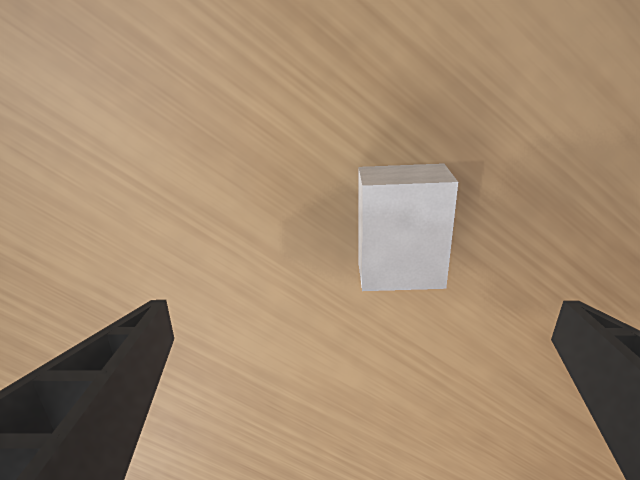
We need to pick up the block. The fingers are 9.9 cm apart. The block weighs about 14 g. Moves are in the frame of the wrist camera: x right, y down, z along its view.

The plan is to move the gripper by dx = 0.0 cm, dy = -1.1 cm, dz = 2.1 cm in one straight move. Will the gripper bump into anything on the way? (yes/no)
no

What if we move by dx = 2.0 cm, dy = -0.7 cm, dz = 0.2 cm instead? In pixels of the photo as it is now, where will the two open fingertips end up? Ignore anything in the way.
(251, 290) and (632, 291)

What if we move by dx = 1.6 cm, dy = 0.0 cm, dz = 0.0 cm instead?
(233, 319) and (620, 320)
